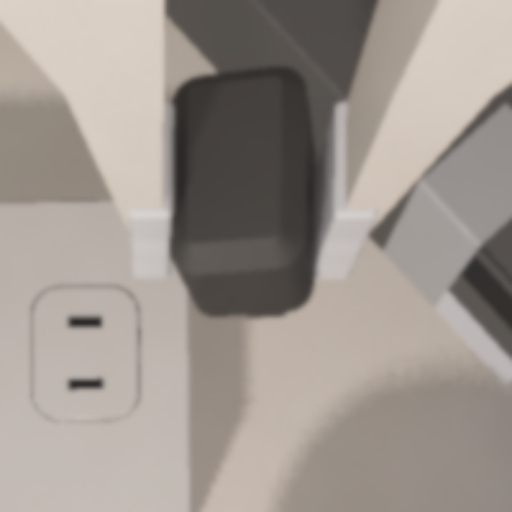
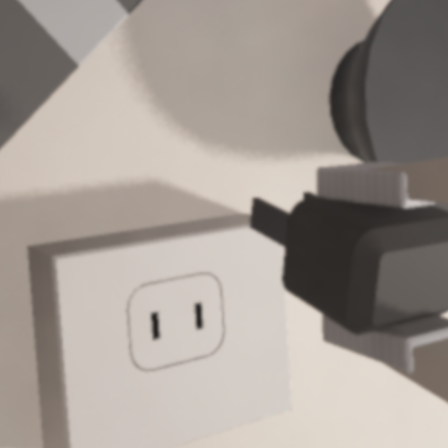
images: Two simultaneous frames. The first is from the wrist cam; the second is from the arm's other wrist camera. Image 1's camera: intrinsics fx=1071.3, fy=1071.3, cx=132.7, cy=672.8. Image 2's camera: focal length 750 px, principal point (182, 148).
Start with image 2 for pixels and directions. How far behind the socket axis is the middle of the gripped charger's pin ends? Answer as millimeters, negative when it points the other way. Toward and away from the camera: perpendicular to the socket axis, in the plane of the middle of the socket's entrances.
-11.4
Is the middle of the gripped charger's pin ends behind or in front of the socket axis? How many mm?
in front, 11.4 mm
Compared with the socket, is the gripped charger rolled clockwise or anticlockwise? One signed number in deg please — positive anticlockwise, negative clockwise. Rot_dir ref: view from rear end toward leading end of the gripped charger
-1.4
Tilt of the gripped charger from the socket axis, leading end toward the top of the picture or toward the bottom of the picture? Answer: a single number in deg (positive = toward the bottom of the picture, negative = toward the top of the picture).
-11.3
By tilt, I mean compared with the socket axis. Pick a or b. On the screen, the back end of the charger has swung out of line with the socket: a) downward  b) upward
a
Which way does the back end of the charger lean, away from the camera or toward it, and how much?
Away from the camera, 4.8 degrees.
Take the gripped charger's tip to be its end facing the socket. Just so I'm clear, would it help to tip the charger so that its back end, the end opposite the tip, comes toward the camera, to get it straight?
Yes
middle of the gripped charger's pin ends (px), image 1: (268, 274)
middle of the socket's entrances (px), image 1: (85, 352)
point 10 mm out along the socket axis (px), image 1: (81, 336)
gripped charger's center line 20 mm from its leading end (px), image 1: (252, 222)
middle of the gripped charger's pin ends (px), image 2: (278, 208)
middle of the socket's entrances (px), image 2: (177, 320)
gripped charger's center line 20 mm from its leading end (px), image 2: (344, 241)
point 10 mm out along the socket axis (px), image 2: (197, 329)
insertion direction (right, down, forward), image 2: [-0.49, -0.02, 0.87]
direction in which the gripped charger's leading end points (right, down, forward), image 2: [-0.49, -0.23, 0.84]
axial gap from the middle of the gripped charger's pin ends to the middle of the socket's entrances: 44.1 mm
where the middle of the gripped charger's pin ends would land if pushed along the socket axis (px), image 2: (174, 193)
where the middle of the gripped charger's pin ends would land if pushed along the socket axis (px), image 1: (245, 357)
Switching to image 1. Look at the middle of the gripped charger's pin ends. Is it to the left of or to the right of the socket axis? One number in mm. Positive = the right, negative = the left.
32.6
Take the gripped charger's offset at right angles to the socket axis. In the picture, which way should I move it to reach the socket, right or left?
left
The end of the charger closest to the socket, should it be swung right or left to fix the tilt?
It should be swung left.
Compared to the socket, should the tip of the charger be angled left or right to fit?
Left.
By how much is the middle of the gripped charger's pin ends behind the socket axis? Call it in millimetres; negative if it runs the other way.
-0.4
